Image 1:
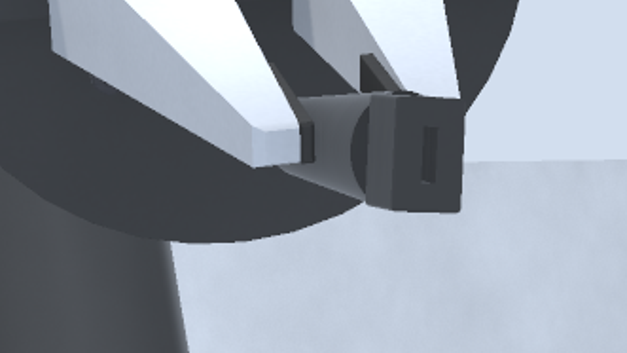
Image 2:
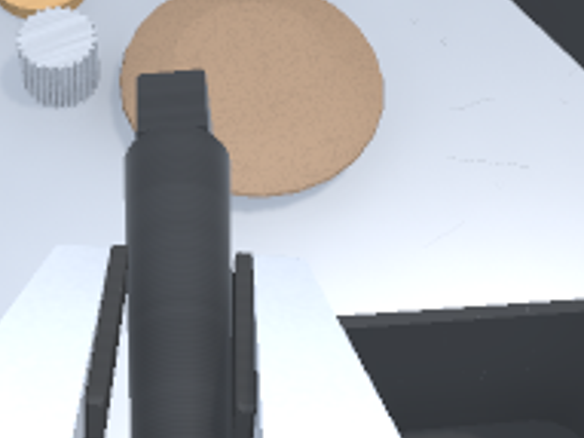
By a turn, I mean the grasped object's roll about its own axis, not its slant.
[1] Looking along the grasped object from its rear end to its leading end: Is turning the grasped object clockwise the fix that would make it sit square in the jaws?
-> Yes

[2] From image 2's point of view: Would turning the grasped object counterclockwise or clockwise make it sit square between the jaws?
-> Clockwise

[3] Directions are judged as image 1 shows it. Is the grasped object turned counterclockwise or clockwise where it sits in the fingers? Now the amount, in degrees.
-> Clockwise, 9°
